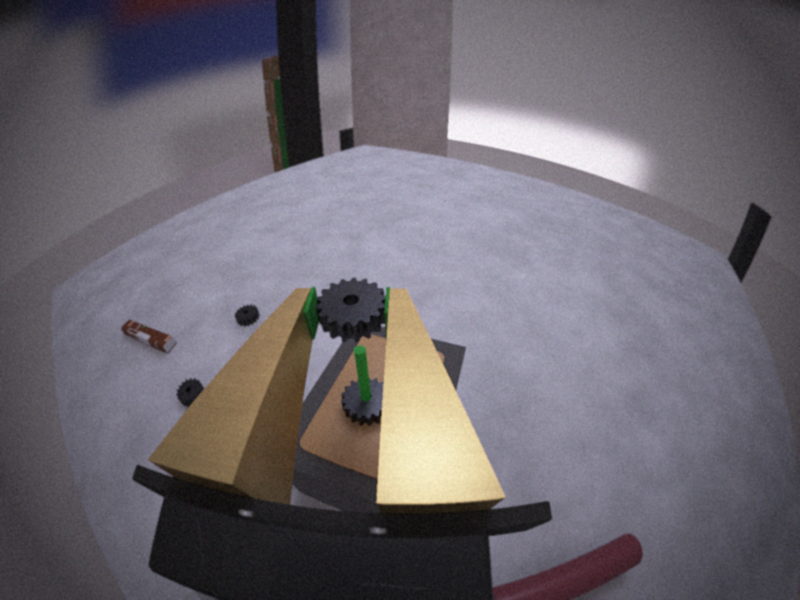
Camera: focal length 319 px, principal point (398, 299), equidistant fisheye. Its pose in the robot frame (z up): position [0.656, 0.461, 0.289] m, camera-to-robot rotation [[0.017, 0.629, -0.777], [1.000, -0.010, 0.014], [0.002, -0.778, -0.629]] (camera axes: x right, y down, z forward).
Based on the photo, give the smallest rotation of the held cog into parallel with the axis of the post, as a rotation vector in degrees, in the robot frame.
[0, -3, 0]
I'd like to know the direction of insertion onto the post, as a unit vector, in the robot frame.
[0.00, 0.00, -1.00]
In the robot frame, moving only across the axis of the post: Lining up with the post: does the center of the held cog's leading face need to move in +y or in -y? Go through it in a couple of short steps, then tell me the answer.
Move right ≈ 1.2 mm, along [-0.16, 0.99, 0.00]
Move away from the camera ≈ 2.3 mm, along [-0.99, -0.16, 0.00]
y: 1.2 × 0.99 + 2.3 × -0.16 = 0.8 mm
So: +y
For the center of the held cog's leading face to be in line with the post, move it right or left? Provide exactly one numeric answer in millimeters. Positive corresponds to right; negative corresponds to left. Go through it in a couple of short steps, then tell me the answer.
Bottom at (353, 316), post at (359, 349)
Gap along the axis ≈ 25.3 mm
Pushed straight on, it lands at (357, 353)
Its miss has a component of 2.4 px left
Scale that way ≈ 1.96 px/mm
Offset = 2.4 / 1.96 = 1.2 mm
So: 1.2
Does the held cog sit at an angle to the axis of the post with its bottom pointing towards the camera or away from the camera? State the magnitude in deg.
3° away
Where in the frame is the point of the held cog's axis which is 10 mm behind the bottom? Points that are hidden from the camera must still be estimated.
(350, 299)
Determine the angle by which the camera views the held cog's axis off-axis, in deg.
45
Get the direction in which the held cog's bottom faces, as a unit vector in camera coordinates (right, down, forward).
[0.00, 0.74, 0.67]
